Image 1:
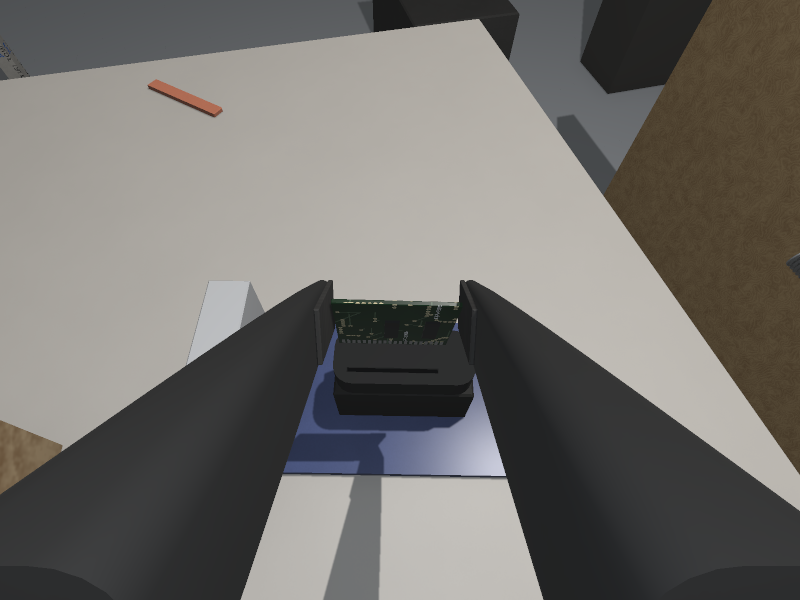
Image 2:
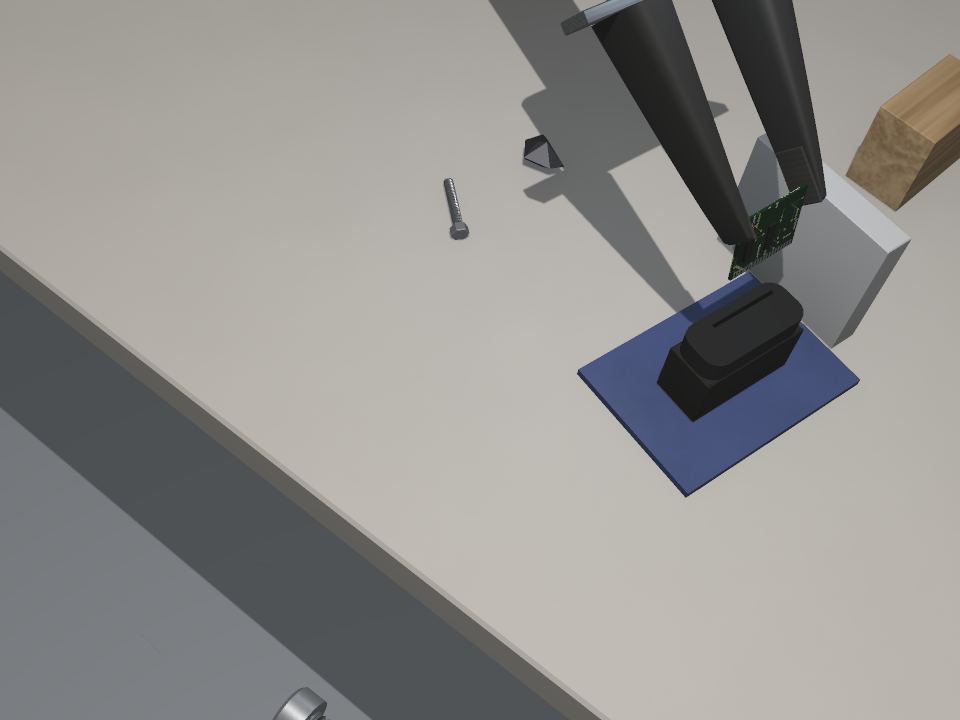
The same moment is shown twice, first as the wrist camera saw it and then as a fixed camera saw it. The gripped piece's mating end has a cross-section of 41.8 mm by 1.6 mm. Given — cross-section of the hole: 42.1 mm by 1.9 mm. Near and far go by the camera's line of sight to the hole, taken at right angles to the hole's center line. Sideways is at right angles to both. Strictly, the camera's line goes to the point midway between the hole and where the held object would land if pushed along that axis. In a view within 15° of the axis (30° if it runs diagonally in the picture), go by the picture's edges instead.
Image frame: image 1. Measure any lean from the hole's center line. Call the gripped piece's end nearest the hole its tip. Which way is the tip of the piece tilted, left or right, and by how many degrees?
Left, 2 degrees
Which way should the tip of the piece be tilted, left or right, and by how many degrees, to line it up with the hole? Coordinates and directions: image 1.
Right, 2 degrees
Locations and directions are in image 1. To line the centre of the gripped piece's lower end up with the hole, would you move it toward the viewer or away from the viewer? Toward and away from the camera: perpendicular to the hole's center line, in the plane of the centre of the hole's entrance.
Away
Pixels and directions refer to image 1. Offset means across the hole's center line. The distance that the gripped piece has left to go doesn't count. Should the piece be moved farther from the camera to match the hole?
Yes
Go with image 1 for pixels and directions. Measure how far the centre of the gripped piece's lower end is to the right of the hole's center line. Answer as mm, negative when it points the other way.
0
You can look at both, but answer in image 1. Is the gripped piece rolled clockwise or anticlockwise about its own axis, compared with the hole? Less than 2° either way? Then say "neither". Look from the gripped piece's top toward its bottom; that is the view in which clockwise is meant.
neither
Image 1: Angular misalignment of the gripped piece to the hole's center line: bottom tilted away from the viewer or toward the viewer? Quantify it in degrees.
Away, 7°
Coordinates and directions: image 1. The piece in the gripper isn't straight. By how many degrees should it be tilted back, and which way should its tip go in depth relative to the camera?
7°, tip toward the camera
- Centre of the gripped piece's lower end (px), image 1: x=392, y=342
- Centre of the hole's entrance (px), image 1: x=392, y=370
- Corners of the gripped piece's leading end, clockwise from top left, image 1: x=340, y=339, x=444, y=341, x=445, y=345, x=339, y=342
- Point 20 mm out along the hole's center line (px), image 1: x=392, y=351
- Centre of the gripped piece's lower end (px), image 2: x=760, y=261
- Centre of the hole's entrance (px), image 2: x=743, y=308
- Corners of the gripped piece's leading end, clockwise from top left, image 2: x=728, y=279, x=788, y=241, x=791, y=243, x=730, y=280
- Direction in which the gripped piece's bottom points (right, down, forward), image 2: [0.01, 0.63, 0.78]
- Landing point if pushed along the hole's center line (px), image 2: x=739, y=304
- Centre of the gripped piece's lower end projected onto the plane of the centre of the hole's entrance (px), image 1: x=392, y=375
